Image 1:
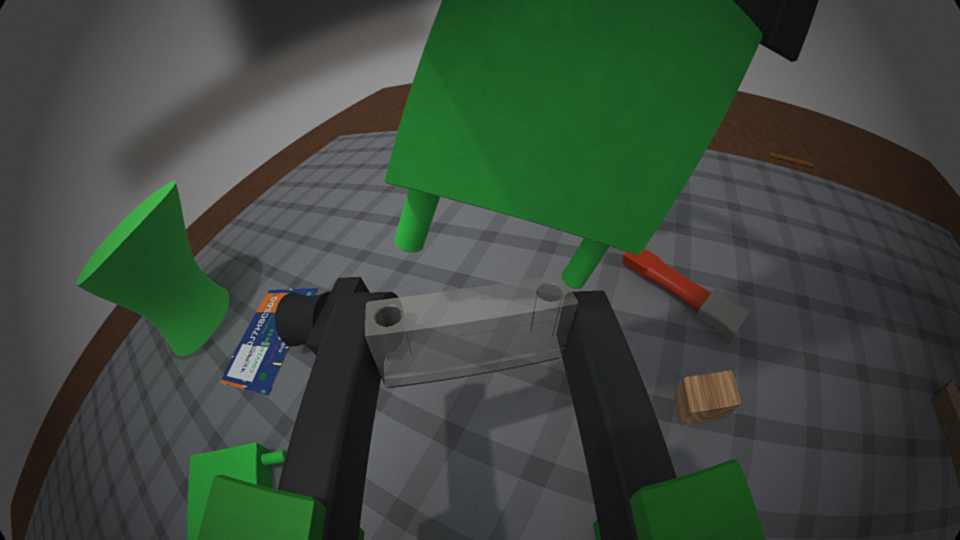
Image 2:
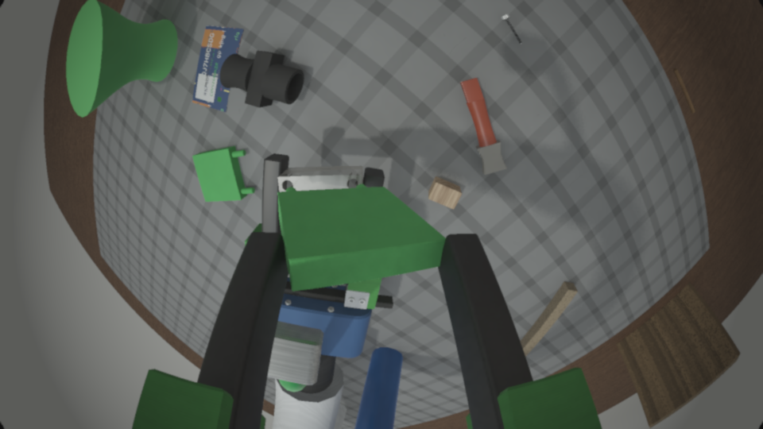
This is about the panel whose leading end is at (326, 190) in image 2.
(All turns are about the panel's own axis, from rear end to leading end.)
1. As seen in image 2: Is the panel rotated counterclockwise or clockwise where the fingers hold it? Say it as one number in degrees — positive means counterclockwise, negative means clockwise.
-4
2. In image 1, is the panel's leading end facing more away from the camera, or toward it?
Away
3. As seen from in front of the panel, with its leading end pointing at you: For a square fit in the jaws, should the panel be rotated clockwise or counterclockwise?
Clockwise
